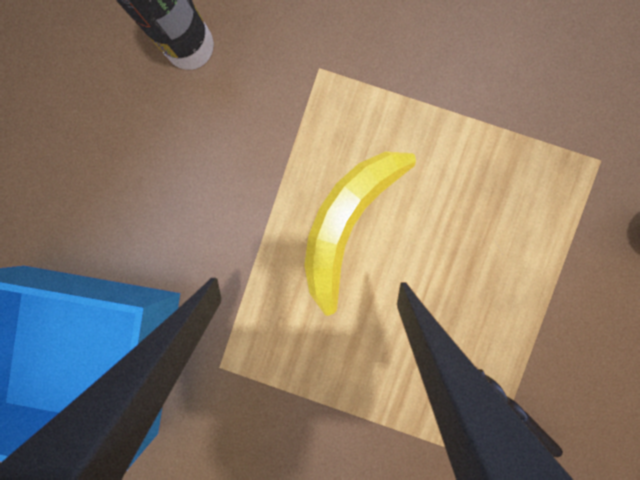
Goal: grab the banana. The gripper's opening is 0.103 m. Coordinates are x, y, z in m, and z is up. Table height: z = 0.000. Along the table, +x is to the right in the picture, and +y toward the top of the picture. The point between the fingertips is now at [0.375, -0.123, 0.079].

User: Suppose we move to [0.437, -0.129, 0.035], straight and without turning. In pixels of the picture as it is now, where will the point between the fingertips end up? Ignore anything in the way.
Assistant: [396, 286]

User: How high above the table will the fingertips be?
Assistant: 0.035 m

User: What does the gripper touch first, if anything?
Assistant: Nothing
